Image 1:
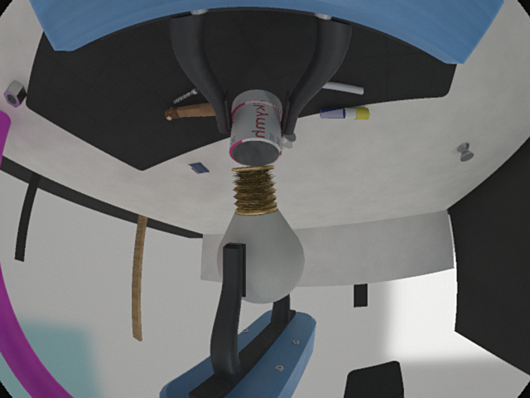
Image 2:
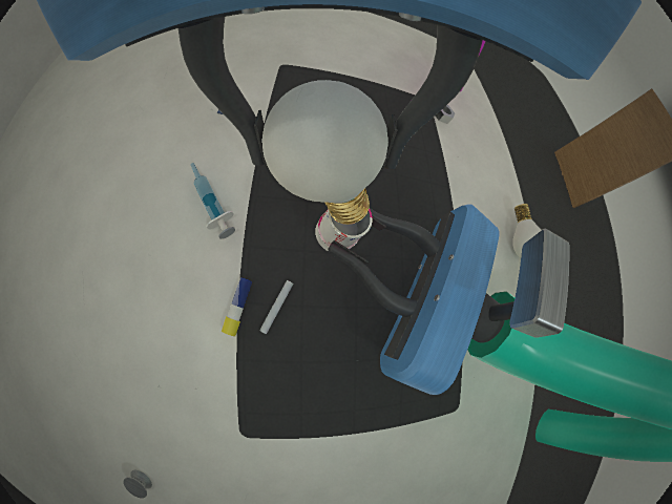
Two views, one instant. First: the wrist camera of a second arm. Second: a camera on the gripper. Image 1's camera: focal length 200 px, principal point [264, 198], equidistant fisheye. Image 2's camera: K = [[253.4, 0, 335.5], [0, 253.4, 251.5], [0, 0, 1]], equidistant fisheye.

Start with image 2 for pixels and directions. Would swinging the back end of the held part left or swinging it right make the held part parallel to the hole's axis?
right
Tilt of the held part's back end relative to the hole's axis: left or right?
left
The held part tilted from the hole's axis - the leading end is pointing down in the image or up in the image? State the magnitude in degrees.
8 degrees down
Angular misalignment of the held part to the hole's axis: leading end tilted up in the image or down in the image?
down
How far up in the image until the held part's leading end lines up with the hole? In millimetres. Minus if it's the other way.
-3.0
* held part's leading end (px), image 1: [252, 166]
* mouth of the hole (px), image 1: [255, 154]
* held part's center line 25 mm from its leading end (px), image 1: [256, 208]
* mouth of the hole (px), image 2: [350, 215]
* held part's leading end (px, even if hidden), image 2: [349, 207]
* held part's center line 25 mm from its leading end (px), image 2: [341, 184]
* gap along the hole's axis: 5.9 mm
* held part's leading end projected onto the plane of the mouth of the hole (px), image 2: [347, 211]
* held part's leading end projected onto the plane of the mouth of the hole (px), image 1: [253, 157]
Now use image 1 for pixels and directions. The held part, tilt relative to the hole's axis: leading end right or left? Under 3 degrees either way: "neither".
left
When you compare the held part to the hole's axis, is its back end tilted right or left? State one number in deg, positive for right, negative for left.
6
